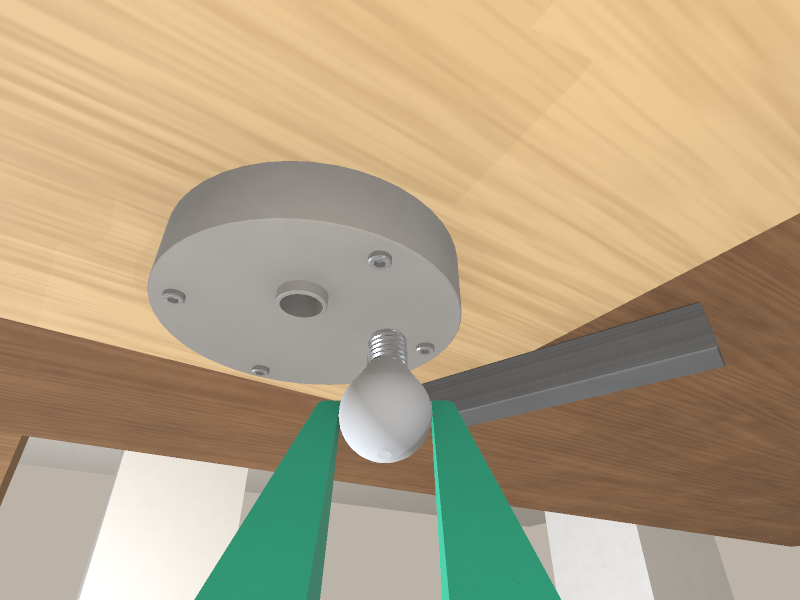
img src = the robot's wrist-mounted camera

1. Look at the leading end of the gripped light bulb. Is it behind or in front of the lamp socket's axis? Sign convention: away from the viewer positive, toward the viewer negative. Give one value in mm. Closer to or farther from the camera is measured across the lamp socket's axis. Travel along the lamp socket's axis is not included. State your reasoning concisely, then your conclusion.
Leading end at x=387, y=341, lamp socket at x=301, y=306
Gap along the axis ≈ 7.4 mm
Pushed straight in, it lands at x=388, y=320
Its miss has a component of 8.4 px away from the viewer
Scale that way ≈ 1.73 px/mm
Offset = 8.4 / 1.73 = 4.9 mm
Answer: 4.9
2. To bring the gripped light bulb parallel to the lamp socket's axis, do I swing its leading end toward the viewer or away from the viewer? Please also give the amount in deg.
15 degrees toward
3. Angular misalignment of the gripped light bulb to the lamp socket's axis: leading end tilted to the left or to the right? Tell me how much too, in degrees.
2 degrees right
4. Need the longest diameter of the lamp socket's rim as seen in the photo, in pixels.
43
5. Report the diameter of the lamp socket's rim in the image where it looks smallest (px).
23
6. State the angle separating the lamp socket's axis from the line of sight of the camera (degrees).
58
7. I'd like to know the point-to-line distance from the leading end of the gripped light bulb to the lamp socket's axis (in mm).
27.0
